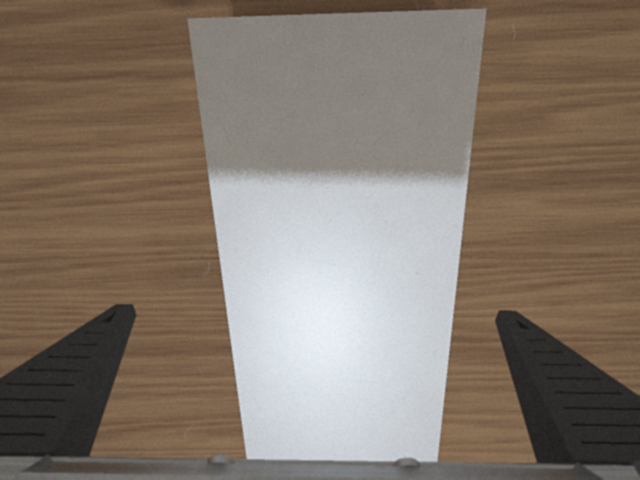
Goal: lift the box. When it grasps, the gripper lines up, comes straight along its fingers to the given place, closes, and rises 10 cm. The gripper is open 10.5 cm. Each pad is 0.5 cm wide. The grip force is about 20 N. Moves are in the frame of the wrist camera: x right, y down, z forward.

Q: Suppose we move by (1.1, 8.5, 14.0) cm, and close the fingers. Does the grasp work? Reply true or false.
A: false

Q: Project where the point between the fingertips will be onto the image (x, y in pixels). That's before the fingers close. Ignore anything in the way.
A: (336, 417)

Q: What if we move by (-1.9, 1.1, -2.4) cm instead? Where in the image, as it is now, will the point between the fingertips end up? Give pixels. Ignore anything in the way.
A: (235, 376)

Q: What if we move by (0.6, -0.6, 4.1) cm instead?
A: (332, 279)

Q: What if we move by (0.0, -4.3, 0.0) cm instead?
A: (316, 164)

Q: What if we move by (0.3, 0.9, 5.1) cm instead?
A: (325, 313)
